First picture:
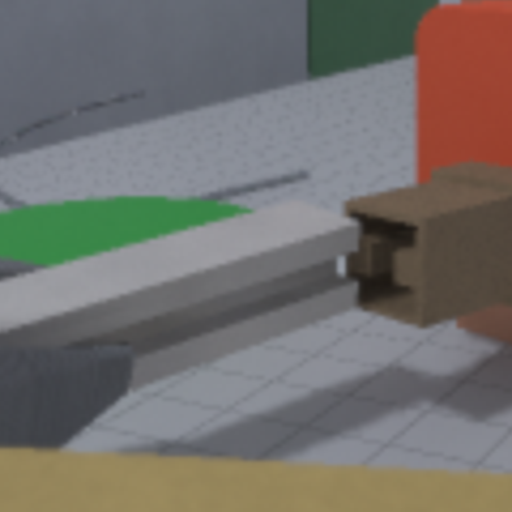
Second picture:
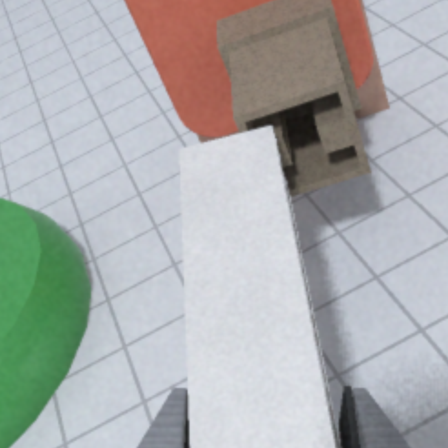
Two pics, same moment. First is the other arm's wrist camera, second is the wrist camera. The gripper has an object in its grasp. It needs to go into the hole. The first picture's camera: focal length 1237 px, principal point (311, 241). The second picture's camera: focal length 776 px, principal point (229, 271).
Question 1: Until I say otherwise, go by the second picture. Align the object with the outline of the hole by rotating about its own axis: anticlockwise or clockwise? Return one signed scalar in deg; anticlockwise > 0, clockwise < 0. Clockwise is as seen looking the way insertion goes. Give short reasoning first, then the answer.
Across its leading end, its midline runs from (192, 185) to (281, 163)
Matched to the hole, that would run from (193, 188) to (280, 159)
So it's rolled about 6° clockwise
=> +6
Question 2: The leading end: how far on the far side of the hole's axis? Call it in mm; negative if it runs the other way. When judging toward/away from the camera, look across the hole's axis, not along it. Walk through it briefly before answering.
The second picture: leading end at (236, 174), hole at (304, 146)
The first picture: leading end at (326, 253), hole at (382, 263)
Let g be the gap along the axis, d the offset away from the second picture's camera, and s the offset to the right in the second picture
s ≈ -14.3 mm
In the second picture it looks 2.9 mm out along the axis: 0.55 g + 0.83 d + 0.07 s = 2.9
In the first picture it looks -5.2 mm across the axis (down is positive): 0.83 d + 0.56 s = -5.2
Solving: g = 2.0 mm, d = 3.4 mm
=> +3.4
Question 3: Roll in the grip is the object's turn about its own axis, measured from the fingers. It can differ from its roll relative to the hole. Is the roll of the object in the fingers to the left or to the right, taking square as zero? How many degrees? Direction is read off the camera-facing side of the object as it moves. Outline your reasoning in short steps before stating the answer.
Across its leading end, its midline runs from (192, 185) to (281, 163)
Square in the fingers, that would run from (190, 176) to (282, 172)
So it's rolled about 14° to the left
=> left, 14°
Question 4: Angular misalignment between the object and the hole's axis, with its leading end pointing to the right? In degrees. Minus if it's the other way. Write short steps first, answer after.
Leading end at (236, 174)
50 mm back along its center line: (260, 362)
If it were straight, that would be at (248, 358)
The difference has a component of 10.8 px to the right
At about 6.36 px/mm, that's 10.8 / 6.36 = 1.7 mm
Its rear end leans asin(1.7 / 50) = 2° that way, so its leading end points to the left
=> -2
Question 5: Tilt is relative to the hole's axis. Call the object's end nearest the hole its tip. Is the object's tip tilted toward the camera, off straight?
Yes.
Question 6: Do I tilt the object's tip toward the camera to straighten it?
No.
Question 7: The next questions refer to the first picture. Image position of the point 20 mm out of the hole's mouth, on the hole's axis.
(308, 284)
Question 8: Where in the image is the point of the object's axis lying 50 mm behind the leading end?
(130, 315)
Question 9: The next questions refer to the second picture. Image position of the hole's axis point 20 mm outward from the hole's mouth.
(315, 205)
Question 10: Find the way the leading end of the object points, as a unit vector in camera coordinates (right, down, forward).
[-0.07, -0.68, 0.73]
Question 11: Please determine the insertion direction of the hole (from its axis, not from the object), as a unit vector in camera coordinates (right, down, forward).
[-0.03, -0.67, 0.74]
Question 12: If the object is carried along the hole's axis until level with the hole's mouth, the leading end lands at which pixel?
(236, 168)
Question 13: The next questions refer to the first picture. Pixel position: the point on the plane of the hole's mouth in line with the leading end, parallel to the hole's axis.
(333, 251)
